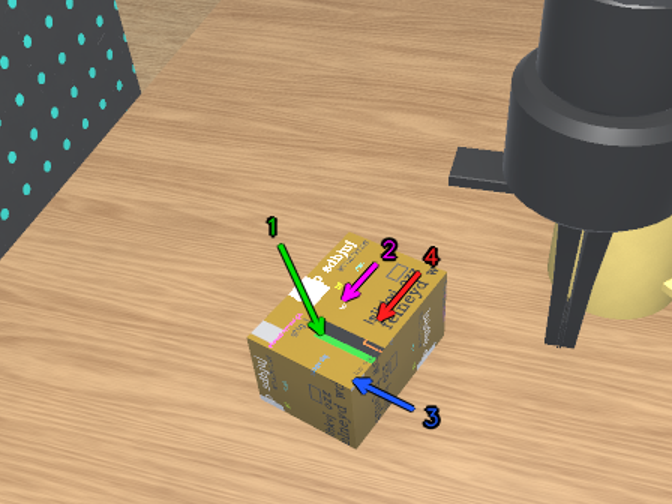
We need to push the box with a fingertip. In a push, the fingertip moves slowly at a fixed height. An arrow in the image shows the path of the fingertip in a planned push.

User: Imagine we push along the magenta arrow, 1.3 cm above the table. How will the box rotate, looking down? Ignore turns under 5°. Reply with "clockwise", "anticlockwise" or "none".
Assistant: anticlockwise
